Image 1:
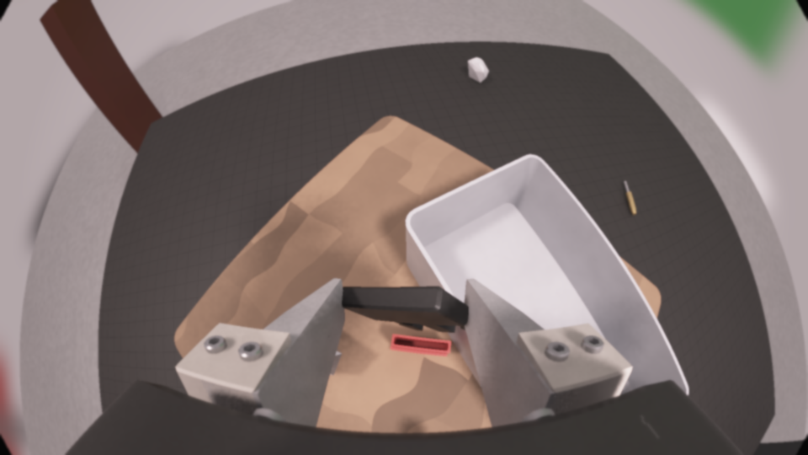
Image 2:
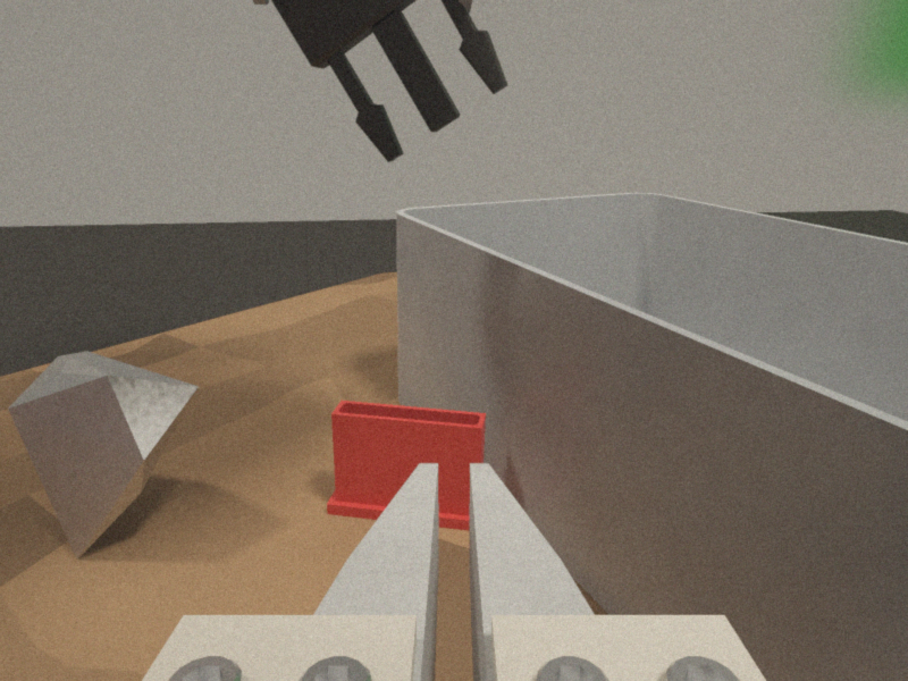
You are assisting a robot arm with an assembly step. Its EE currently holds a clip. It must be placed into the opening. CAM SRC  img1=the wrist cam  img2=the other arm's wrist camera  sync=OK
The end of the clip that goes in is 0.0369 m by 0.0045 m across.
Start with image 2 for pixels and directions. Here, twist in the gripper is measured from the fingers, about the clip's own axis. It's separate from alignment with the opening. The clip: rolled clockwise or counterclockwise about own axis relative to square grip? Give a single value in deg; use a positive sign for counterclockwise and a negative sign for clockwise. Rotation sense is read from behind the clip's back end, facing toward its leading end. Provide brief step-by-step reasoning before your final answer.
Across its leading end, its midline runs from (390, 162) to (507, 84)
Square in the fingers, that would run from (387, 162) to (507, 86)
So it's rolled about 12° clockwise
So: -12
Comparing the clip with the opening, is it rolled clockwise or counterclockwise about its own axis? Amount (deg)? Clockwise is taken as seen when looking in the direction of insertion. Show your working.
Across its leading end, its midline runs from (390, 162) to (507, 84)
Matched to the opening, that would run from (389, 162) to (507, 85)
So it's rolled about 2° clockwise
So: clockwise, 2°
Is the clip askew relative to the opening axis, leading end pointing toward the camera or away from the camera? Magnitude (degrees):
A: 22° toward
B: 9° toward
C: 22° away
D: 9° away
B
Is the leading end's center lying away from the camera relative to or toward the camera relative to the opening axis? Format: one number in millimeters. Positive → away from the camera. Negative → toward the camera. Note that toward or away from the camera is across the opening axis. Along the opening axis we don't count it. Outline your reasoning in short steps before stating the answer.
Leading end at (446, 124), opening at (409, 413)
Gap along the axis ≈ 74.7 mm
Pushed straight in, it lands at (442, 409)
Its miss has a component of 4.6 px away from the camera
Scale that way ≈ 1.68 px/mm
Offset = 4.6 / 1.68 = 2.7 mm
So: +2.7
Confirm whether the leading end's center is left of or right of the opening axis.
right
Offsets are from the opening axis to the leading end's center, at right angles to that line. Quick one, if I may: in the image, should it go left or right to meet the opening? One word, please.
left
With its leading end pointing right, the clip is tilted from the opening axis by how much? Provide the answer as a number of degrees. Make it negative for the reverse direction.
+32
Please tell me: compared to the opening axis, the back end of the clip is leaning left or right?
left
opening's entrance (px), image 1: (421, 344)
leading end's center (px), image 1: (448, 327)
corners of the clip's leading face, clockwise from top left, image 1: (417, 321), (484, 323), (483, 334), (416, 330)
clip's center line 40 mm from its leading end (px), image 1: (397, 304)
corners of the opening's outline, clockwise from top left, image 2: (344, 402), (480, 415), (477, 425), (337, 412)
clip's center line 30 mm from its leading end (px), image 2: (378, 5)
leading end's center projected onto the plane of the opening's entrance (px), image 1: (433, 339)
